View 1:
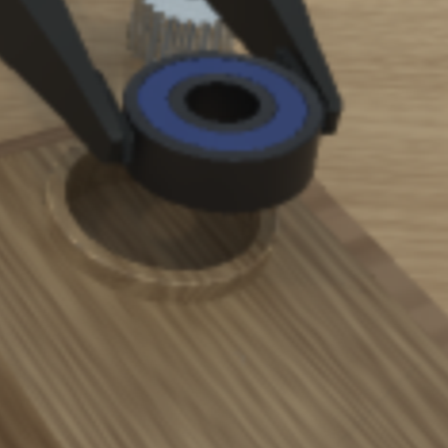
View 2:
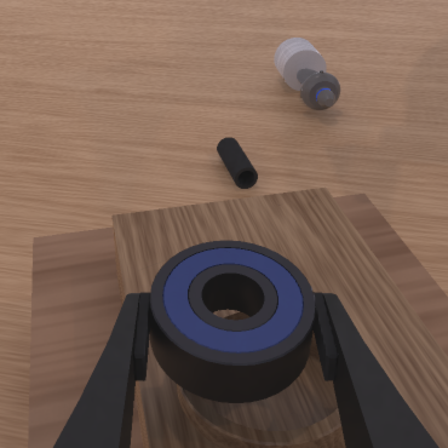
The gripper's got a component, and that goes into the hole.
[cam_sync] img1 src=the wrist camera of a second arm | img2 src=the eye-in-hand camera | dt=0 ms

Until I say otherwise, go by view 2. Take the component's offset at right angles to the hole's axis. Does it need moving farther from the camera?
Yes.

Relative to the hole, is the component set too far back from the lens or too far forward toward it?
Too far forward toward the lens, 1 mm.

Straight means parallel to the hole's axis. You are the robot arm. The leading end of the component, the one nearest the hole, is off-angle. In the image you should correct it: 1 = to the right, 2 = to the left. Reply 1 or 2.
1

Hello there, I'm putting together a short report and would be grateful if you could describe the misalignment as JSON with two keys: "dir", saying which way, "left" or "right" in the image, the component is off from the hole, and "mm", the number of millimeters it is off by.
{"dir": "left", "mm": 9}

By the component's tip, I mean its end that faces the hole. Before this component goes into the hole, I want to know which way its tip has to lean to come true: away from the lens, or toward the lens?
Toward the lens
